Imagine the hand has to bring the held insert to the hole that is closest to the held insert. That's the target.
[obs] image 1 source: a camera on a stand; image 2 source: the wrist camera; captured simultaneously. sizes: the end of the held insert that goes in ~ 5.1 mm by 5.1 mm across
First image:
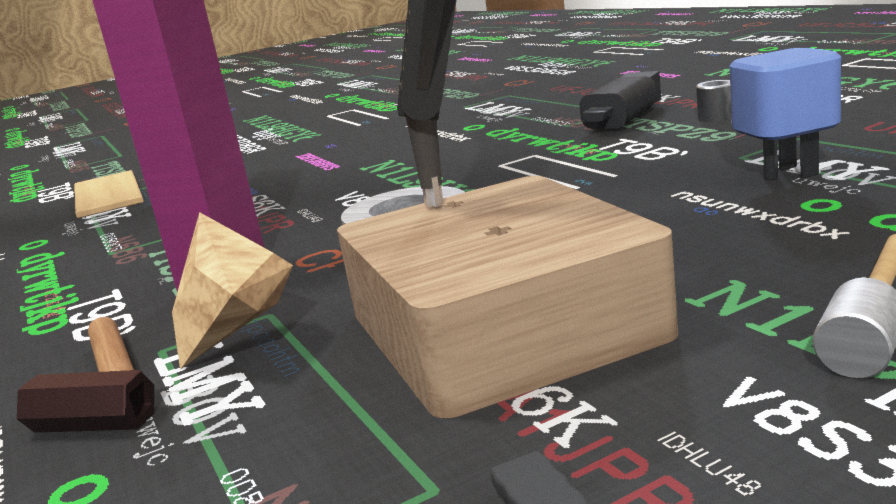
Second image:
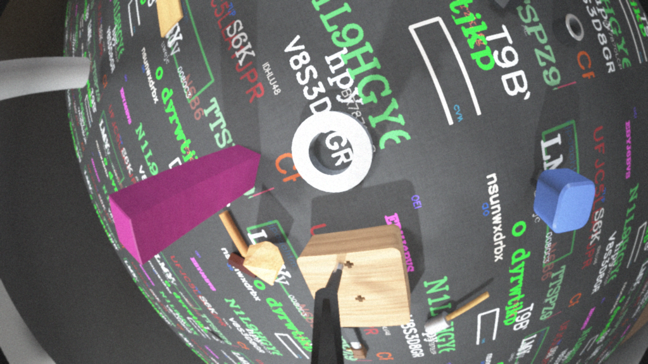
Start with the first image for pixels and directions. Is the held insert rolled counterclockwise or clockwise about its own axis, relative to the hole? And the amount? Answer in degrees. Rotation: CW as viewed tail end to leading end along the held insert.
Counterclockwise, 8 deg
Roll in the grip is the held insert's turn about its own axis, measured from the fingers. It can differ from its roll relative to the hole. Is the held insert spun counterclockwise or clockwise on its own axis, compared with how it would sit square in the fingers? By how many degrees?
Counterclockwise, 25 deg
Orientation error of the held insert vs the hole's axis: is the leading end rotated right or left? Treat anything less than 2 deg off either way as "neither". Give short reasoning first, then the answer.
Leading end at (434, 204)
20 mm back along its center line: (423, 135)
If it were straight, that would be at (422, 134)
The difference has a component of 1.2 px right
At about 3.69 px/mm, that's 1.2 / 3.69 = 0.3 mm
Its tail end leans asin(0.3 / 20) = 1° that way, so its leading end points left
=> neither
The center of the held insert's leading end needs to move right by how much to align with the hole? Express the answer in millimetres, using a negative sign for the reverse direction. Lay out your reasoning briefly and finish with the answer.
Leading end at (434, 204), hole at (453, 204)
Gap along the axis ≈ 1.2 mm
Pushed straight in, it lands at (435, 208)
Its miss has a component of 18.8 px left
Scale that way ≈ 3.56 px/mm
Offset = 18.8 / 3.56 = 5.3 mm
=> 5.3
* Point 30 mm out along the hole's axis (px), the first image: (436, 98)
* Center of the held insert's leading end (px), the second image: (339, 265)
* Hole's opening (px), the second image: (348, 264)
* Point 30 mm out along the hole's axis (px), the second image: (336, 302)
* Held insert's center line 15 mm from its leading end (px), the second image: (333, 283)
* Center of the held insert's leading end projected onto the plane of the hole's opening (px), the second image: (339, 264)
